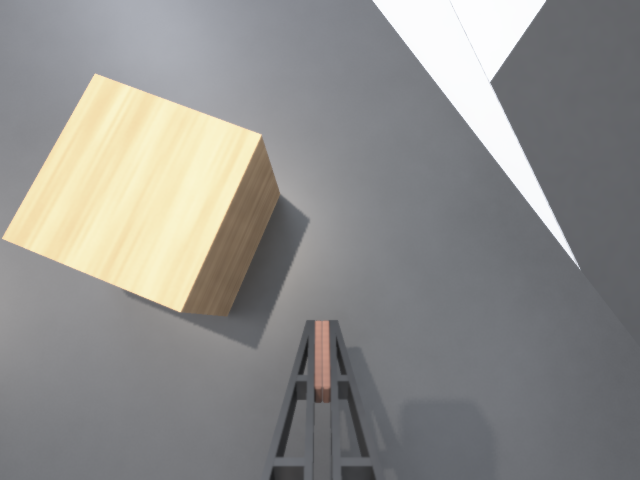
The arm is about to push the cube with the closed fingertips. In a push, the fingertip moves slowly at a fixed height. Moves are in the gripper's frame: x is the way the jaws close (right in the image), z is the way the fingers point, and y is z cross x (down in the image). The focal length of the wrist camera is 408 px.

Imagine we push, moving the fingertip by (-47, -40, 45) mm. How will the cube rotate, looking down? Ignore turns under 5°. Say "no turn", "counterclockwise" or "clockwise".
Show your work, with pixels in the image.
The push goes from (322, 328) to (193, 161).
In the image, it goes mostly up.
The center of mass is at (170, 211). Projected to the push's height, it's at (156, 201).
The push's line passes right of the center of mass.
Pushing up, right of the center of mass, turns it counterclockwise.
Answer: counterclockwise
